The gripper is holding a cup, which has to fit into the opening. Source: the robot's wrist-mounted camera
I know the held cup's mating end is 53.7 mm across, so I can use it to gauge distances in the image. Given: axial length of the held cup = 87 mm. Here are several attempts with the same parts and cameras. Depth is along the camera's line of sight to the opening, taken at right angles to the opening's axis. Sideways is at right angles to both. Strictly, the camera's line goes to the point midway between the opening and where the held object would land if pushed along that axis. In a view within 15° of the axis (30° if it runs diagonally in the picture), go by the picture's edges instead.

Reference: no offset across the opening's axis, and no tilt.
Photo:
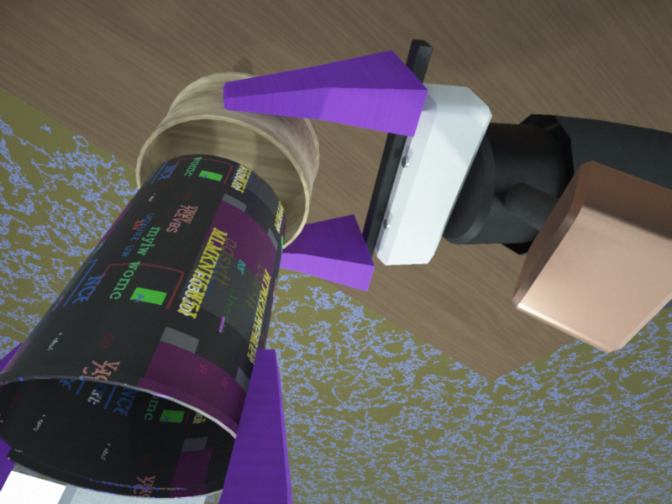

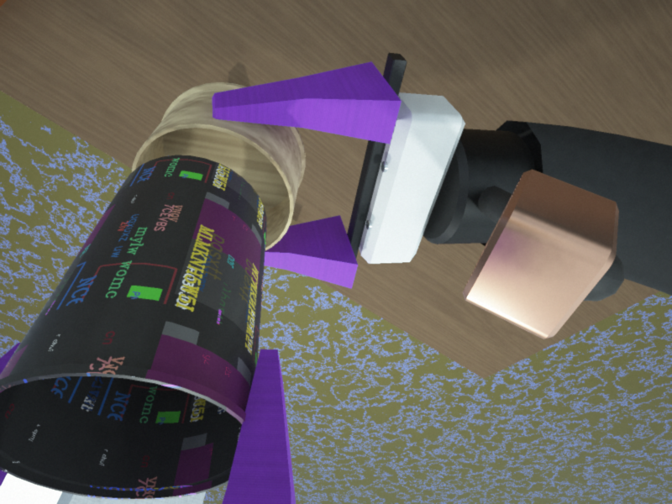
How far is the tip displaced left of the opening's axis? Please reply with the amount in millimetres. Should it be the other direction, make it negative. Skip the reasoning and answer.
3
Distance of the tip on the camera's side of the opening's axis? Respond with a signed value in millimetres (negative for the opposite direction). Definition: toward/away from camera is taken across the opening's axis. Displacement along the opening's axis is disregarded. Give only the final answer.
6
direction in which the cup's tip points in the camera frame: [-0.07, -0.66, 0.75]
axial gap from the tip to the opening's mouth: 23 mm

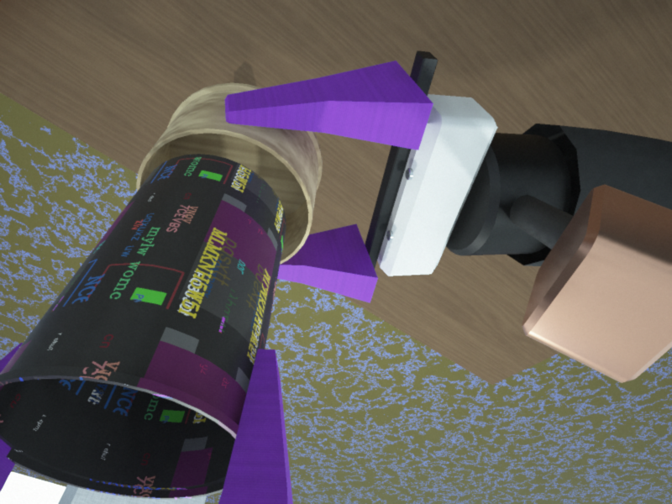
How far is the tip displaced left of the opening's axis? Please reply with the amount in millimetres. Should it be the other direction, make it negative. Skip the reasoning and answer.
3
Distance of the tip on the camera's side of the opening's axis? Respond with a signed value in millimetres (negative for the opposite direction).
2
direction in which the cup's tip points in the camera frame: [0.03, -0.66, 0.75]
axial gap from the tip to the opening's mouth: 9 mm

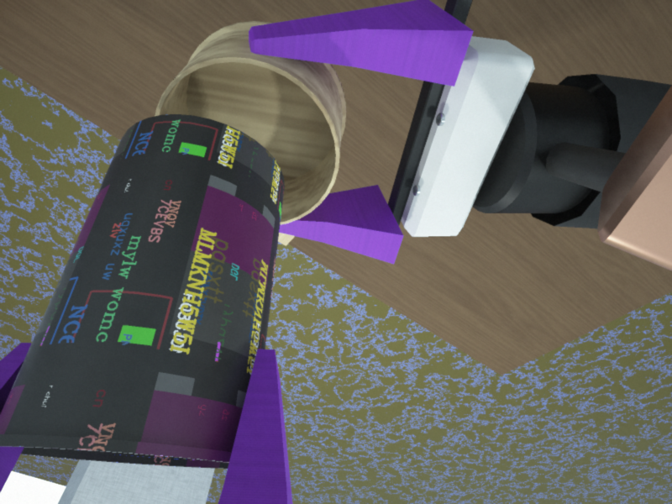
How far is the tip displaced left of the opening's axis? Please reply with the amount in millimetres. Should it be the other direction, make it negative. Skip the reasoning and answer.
10
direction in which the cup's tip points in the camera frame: [0.05, -0.87, 0.49]
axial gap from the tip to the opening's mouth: 18 mm

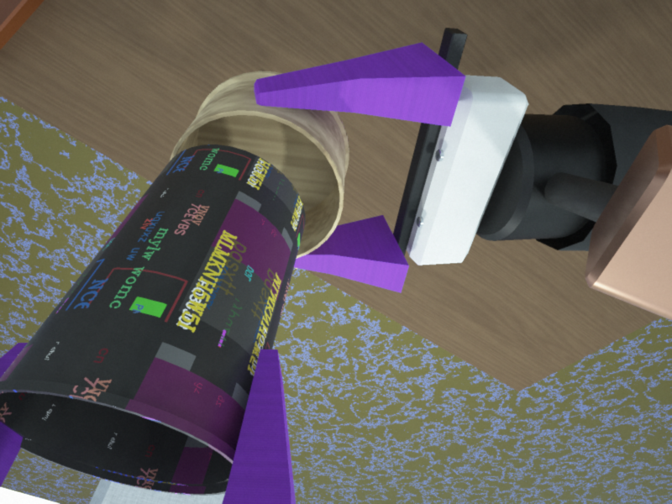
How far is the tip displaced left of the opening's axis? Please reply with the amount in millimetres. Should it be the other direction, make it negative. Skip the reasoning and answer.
6
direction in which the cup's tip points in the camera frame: [0.14, -0.72, 0.68]
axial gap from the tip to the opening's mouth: 12 mm

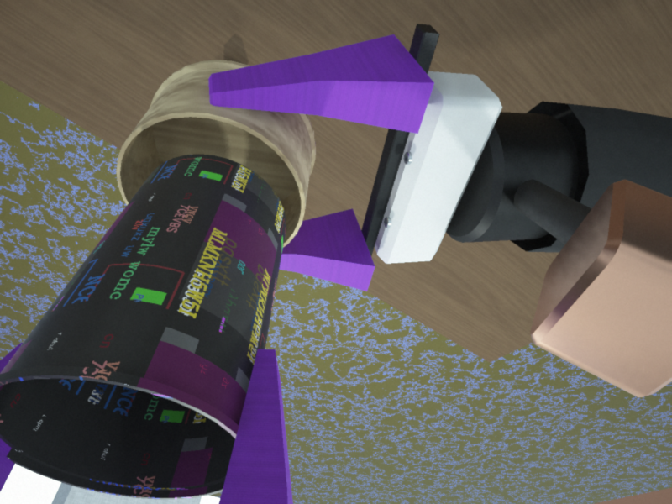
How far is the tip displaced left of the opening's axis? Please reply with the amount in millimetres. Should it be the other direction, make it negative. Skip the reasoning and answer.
-3
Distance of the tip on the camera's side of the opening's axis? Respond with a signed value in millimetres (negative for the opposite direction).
-5
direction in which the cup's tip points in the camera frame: [0.03, -0.66, 0.75]
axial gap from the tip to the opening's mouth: 3 mm
